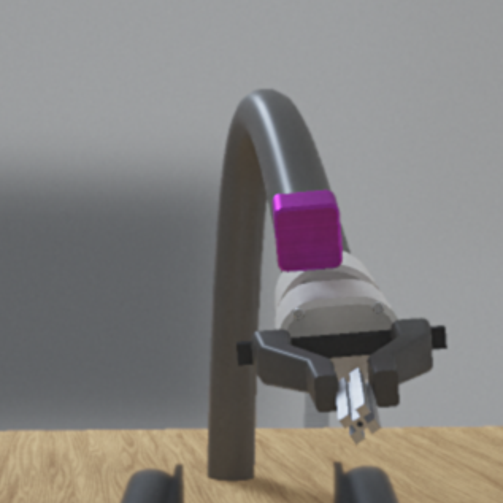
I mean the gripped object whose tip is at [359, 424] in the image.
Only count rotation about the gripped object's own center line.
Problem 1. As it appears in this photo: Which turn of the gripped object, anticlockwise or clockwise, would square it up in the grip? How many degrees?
30° clockwise
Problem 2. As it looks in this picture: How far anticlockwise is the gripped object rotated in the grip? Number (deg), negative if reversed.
30
